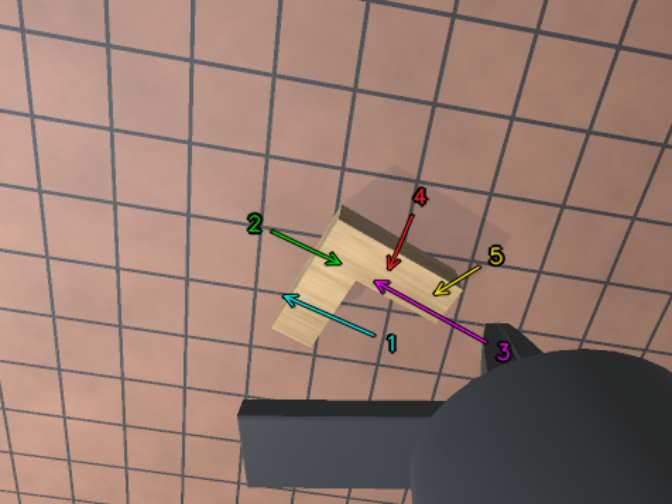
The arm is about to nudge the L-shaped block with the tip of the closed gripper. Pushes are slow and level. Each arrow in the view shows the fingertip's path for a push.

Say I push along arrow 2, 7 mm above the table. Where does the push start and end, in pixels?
From (272, 231) to (339, 263)

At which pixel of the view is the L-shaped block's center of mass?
(359, 276)

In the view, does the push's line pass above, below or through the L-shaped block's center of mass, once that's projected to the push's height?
Through it

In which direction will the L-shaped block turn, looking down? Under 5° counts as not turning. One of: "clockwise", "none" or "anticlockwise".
none
